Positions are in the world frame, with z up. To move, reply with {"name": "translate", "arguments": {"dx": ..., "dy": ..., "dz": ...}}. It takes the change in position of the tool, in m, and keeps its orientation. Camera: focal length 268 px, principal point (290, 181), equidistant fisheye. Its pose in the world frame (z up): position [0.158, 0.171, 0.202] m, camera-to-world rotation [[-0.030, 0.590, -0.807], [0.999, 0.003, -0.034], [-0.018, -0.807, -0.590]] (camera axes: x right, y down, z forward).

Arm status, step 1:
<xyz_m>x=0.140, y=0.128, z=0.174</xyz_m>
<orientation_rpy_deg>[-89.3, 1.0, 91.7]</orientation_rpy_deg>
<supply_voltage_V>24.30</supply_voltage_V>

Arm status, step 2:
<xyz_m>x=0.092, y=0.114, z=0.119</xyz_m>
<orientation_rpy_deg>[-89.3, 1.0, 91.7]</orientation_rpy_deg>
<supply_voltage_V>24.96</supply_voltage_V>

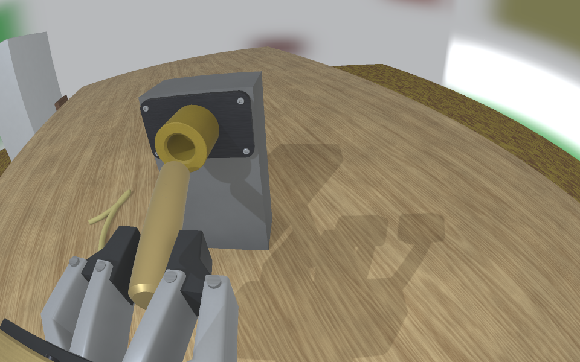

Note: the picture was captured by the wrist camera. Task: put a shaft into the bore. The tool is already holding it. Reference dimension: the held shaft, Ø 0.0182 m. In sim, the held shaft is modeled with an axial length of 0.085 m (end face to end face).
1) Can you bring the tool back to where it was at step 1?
{"name": "translate", "arguments": {"dx": 0.048, "dy": 0.014, "dz": 0.055}}
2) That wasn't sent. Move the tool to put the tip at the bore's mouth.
{"name": "translate", "arguments": {"dx": -0.010, "dy": 0.002, "dz": 0.010}}
